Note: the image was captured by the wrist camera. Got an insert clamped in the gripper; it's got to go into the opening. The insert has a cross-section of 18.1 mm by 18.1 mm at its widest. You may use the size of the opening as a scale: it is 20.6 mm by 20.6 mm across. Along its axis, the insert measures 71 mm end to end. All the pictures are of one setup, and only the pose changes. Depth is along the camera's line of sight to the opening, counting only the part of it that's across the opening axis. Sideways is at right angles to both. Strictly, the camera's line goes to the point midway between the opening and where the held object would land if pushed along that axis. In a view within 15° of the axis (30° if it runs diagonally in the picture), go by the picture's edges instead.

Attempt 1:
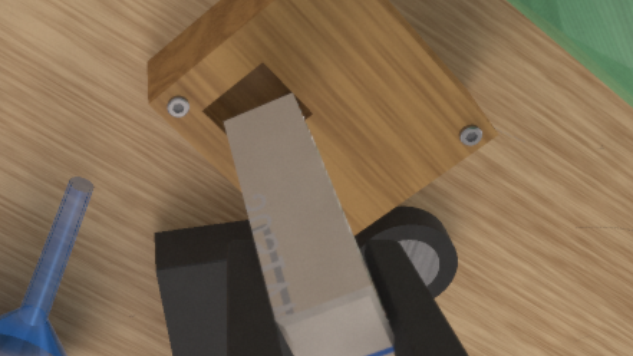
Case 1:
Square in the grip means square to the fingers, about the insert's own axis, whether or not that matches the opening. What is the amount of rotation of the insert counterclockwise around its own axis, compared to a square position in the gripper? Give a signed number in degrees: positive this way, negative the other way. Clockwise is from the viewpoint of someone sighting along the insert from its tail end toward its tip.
24
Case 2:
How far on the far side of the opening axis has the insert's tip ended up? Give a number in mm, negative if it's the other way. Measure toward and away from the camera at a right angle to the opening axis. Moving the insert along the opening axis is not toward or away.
-1.1
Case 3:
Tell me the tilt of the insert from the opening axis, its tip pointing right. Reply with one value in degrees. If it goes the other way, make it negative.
-2
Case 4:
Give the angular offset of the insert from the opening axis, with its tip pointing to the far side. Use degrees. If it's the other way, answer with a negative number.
-3
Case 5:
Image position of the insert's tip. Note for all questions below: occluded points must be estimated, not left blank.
[270, 133]
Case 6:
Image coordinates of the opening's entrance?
[257, 112]
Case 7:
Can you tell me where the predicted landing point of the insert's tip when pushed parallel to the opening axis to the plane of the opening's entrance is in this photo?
[263, 107]

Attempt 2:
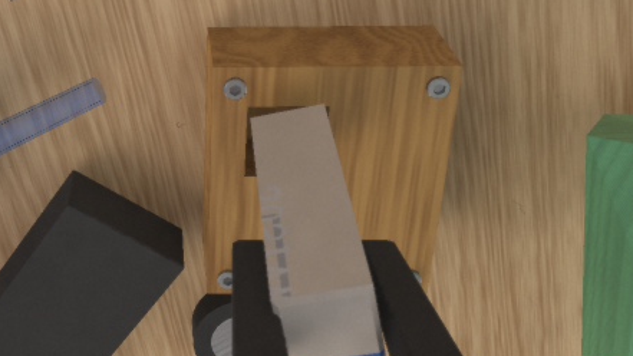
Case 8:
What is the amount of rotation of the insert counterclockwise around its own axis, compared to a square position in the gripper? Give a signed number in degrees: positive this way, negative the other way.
14
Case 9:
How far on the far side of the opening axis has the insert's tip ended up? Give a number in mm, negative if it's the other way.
-4.1
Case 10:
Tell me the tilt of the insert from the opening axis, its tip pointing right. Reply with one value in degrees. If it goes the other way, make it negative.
3
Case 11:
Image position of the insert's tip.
[293, 140]
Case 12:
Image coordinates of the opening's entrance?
[286, 142]
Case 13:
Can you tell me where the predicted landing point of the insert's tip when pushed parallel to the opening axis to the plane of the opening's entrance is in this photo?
[289, 126]

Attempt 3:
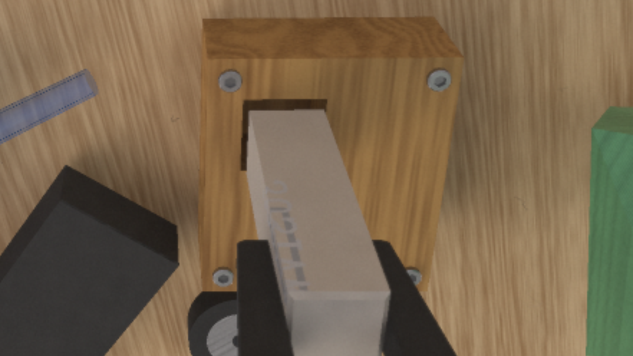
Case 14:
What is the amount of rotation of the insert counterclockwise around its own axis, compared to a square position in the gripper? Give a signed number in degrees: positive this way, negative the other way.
0
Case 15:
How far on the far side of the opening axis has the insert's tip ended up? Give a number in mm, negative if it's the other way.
0.0
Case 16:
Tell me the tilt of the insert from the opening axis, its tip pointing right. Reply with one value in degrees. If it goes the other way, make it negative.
0
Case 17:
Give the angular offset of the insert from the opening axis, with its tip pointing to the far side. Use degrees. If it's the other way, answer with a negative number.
0
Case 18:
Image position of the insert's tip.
[283, 140]
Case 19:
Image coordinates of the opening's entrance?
[282, 135]
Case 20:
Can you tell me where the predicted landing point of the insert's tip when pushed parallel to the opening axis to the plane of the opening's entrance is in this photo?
[282, 135]

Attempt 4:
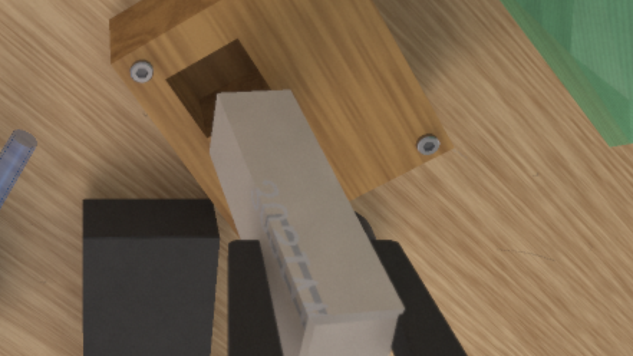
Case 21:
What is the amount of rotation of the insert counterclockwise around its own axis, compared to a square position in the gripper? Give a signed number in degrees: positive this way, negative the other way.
-4
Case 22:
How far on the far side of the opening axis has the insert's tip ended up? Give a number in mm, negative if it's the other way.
5.7
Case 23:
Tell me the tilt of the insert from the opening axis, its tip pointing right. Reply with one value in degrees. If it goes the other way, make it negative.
-5
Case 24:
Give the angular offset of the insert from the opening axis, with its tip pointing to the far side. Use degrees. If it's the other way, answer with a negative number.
-8
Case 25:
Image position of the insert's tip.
[248, 119]
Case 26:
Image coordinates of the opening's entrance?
[221, 89]
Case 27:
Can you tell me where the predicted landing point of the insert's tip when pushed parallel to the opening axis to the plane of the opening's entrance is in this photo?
[243, 104]

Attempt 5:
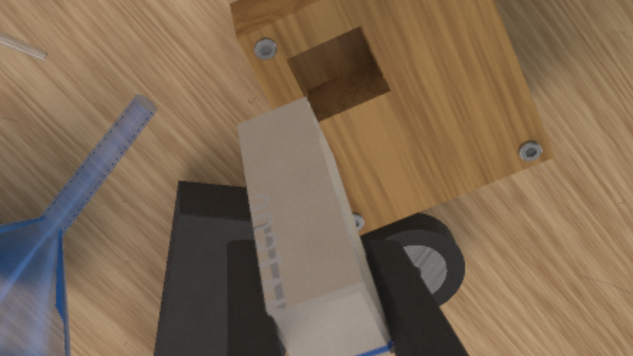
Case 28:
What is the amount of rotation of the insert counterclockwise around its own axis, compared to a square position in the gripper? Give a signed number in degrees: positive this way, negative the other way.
26
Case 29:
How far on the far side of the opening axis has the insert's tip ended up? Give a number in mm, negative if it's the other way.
3.2
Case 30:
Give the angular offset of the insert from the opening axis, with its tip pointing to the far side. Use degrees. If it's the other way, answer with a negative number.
-2
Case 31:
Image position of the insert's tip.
[284, 137]
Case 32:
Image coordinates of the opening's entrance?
[338, 75]
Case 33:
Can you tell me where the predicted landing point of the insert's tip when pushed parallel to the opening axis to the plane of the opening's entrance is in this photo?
[276, 107]

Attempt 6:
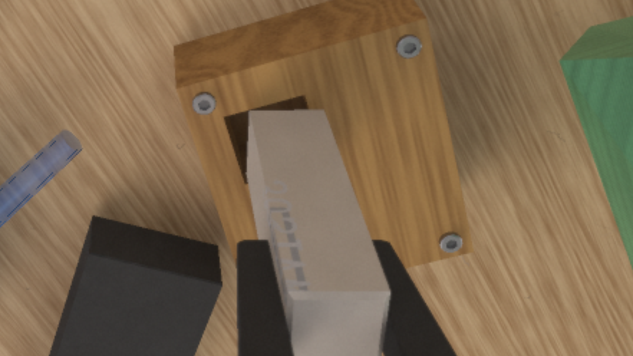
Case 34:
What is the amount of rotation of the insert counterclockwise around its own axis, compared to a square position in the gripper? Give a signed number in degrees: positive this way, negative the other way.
0
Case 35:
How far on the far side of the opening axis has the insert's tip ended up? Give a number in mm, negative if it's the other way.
-0.3
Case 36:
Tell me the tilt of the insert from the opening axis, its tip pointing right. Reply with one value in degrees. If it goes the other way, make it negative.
0
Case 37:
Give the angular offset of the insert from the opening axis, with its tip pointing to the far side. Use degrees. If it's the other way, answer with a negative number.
0
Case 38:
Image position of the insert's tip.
[283, 140]
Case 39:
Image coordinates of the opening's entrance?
[274, 140]
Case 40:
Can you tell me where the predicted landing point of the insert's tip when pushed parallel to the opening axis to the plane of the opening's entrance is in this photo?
[283, 137]

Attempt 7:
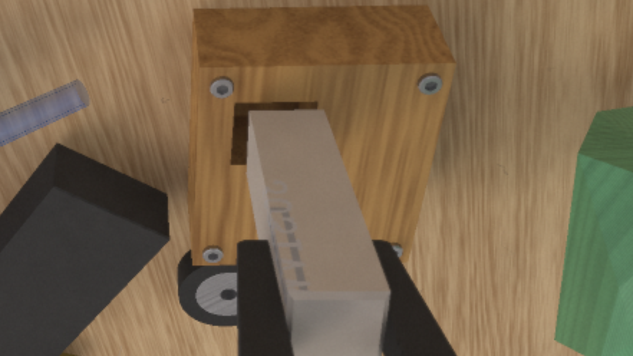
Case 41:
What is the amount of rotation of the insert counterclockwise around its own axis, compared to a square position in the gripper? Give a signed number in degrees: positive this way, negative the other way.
0
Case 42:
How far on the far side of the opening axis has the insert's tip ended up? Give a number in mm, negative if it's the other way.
-0.9
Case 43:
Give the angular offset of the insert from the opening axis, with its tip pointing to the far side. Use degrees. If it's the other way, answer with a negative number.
11
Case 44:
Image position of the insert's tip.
[283, 140]
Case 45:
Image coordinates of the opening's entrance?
[273, 134]
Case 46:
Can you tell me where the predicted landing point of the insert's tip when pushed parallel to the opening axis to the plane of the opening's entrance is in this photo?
[281, 129]

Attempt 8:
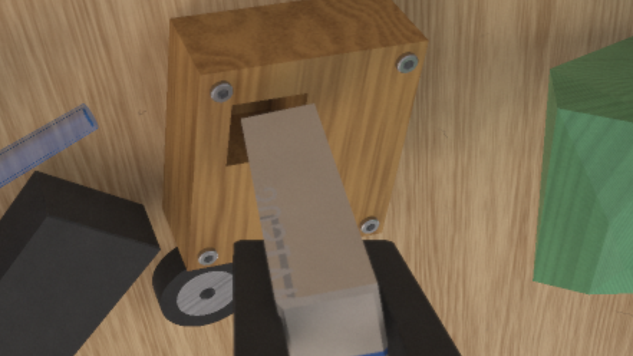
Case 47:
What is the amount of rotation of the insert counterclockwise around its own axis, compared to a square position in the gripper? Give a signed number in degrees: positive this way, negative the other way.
13
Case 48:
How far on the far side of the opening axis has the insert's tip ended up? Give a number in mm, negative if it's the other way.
-4.1
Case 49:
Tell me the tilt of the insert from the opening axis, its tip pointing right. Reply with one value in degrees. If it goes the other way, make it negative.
8
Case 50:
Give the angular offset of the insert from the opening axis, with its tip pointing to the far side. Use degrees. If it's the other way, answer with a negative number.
17
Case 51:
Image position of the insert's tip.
[283, 140]
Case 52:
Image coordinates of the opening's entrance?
[266, 130]
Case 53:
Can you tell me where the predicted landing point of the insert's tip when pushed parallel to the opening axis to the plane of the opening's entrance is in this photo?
[268, 116]
